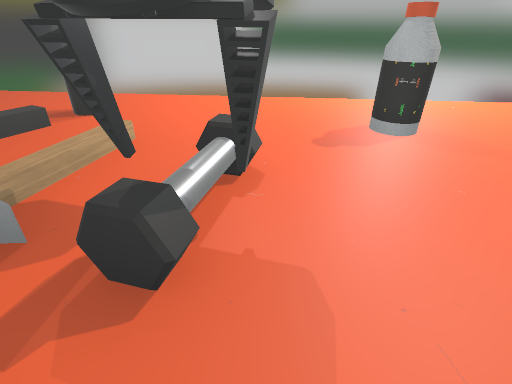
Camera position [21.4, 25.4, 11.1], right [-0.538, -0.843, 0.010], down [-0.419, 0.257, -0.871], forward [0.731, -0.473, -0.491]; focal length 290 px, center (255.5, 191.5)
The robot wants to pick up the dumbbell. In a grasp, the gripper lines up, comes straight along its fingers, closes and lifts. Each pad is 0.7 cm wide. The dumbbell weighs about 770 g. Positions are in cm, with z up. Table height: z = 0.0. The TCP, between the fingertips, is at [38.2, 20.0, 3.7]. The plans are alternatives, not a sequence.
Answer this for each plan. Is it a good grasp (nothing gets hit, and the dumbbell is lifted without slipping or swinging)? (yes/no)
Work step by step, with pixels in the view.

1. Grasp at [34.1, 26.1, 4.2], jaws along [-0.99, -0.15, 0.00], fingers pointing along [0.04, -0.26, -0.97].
Open fingertips: [61, 180] and [108, 256]
Their height above the table: 4.2 cm
Way in: clear.
The fingers overlap it by 0.1 cm from their tips.
They meet a corner or a slope.
That's too steep for friction to hold.
Answer: no

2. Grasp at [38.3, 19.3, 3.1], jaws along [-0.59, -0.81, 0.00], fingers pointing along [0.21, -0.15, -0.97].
Open fingertips: [140, 165] and [251, 169]
Their height above the table: 3.1 cm
Way in: clear.
The fingers overlap it by 0.5 cm from their tips.
They meet a corner or a slope.
That's too steep for friction to hold.
Answer: no

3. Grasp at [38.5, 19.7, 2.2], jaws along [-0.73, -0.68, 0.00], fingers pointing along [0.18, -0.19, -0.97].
Open fingertips: [141, 173] and [241, 186]
Their height above the table: 2.2 cm
Way in: clear.
The fingers overlap it by 1.5 cm from their tips.
Width at the pads: 2.3 cm
Once gripped, the pads press on it head-on.
Weight: about 770 g
Center of mass: [197, 176]
The pads can hold that.
Answer: yes

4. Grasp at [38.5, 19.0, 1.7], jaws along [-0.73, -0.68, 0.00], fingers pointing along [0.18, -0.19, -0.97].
Open fingertips: [152, 176] and [250, 190]
Their height above the table: 1.7 cm
Way in: clear.
The fingers overlap it by 1.9 cm from their tips.
Width at the pads: 2.3 cm
Once gripped, the pads press on it head-on.
Weight: about 770 g
Center of mass: [197, 176]
The pads can hold that.
Answer: yes

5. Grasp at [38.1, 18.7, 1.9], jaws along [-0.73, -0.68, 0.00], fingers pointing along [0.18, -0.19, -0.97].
Open fingertips: [158, 175] and [259, 188]
Their height above the table: 1.9 cm
Way in: clear.
The fingers overlap it by 1.7 cm from their tips.
Width at the pads: 2.3 cm
Once gripped, the pads press on it head-on.
Weight: about 770 g
Center of mass: [197, 176]
The pads can hold that.
Answer: yes
